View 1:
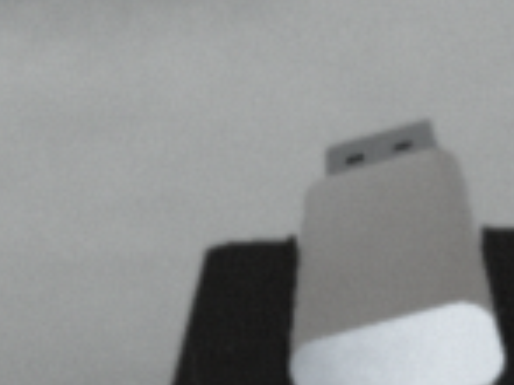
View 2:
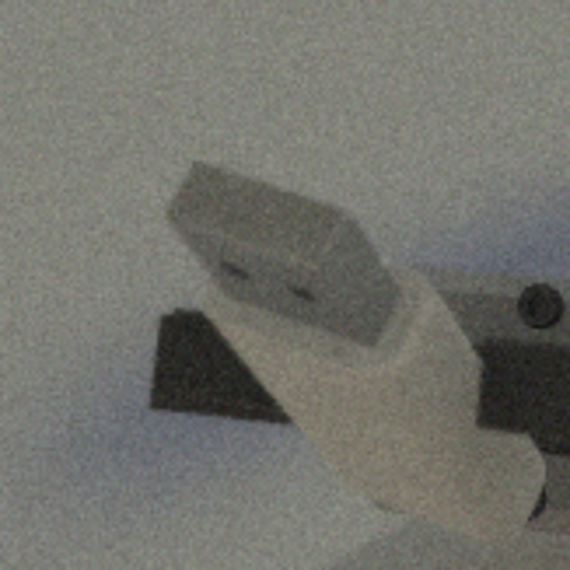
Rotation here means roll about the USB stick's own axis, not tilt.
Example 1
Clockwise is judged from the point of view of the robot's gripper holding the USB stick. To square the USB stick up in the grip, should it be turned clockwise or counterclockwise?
Clockwise
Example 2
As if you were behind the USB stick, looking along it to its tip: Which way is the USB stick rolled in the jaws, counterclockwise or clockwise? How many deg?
Counterclockwise, 13.4°
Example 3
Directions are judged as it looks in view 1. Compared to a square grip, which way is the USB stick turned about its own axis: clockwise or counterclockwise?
Counterclockwise
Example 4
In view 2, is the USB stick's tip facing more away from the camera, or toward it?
Toward
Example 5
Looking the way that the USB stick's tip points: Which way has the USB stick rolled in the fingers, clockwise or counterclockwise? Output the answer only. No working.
Counterclockwise
